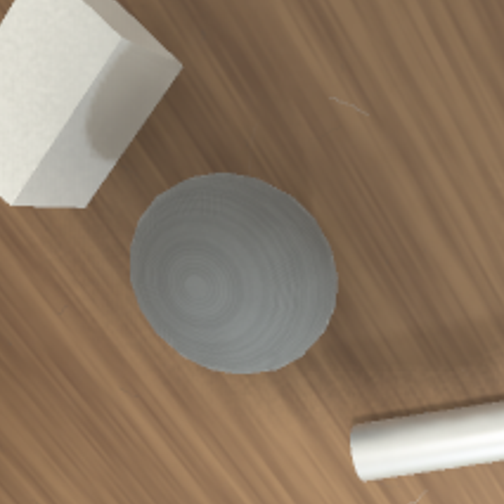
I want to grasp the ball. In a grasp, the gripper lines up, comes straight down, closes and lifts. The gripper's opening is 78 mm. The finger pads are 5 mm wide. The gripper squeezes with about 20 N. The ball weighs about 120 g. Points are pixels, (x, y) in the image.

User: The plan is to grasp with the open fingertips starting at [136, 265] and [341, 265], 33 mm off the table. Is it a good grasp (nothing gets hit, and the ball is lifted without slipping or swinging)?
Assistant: Yes
